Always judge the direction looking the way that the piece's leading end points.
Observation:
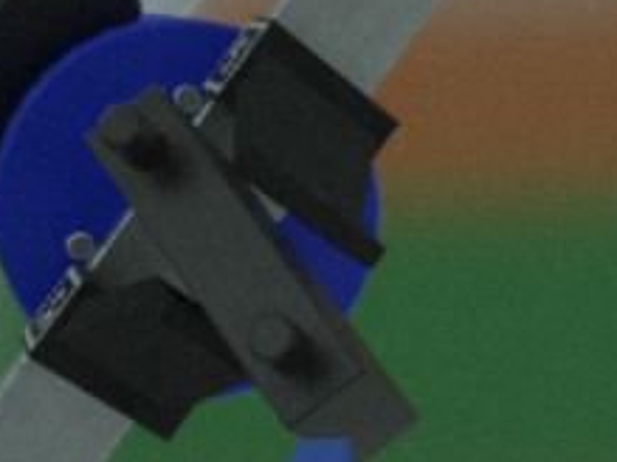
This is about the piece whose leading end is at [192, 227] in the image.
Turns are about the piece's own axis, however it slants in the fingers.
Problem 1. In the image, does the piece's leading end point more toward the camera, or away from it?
Toward

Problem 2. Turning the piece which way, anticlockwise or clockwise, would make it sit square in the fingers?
Clockwise
